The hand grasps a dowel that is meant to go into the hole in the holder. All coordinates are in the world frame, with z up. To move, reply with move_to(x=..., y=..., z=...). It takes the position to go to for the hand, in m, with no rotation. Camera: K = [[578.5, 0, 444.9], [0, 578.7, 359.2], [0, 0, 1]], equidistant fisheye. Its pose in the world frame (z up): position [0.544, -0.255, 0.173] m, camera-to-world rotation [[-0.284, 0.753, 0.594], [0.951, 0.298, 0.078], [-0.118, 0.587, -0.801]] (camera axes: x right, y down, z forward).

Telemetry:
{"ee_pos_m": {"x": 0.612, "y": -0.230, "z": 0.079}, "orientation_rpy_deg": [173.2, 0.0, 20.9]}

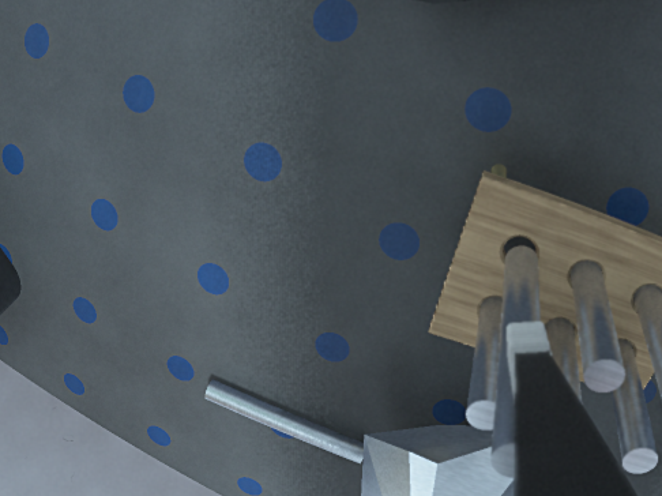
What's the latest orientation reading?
[173.2, 0.0, 20.9]

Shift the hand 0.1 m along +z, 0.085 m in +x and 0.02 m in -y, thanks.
move_to(x=0.697, y=-0.250, z=0.179)
